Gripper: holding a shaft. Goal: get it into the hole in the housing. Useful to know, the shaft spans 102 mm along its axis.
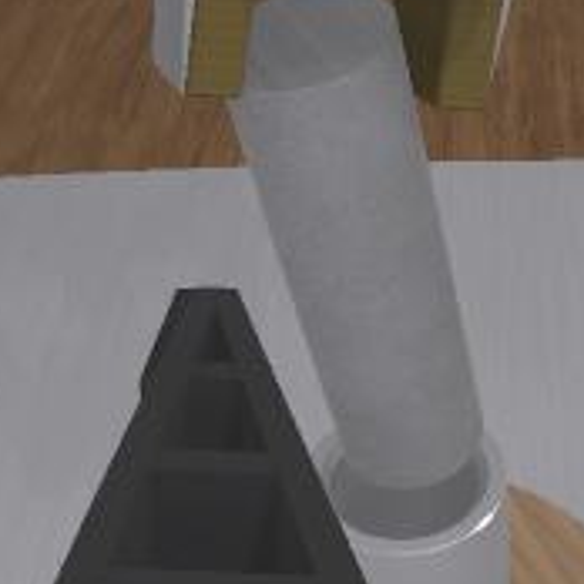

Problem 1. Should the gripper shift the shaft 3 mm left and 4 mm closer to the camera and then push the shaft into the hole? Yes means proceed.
No. Tilt the shaft's upper end 7° right and 5° farther from the camera, pivoting on its tip. Then make that move, and guide it straight in.
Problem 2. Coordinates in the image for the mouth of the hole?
(404, 475)
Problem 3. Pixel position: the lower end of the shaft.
(412, 432)
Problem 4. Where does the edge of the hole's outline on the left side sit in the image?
(328, 481)
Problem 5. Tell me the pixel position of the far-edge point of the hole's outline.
(400, 422)
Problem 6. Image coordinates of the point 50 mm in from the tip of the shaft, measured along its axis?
(365, 262)
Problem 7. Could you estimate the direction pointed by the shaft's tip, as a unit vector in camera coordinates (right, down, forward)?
[0.15, 0.66, 0.74]
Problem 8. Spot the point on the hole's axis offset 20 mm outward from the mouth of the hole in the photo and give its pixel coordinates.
(398, 408)
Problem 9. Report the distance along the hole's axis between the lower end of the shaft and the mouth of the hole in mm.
9 mm
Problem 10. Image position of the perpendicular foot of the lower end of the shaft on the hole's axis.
(401, 446)
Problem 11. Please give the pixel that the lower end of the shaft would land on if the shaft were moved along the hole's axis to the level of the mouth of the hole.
(414, 460)
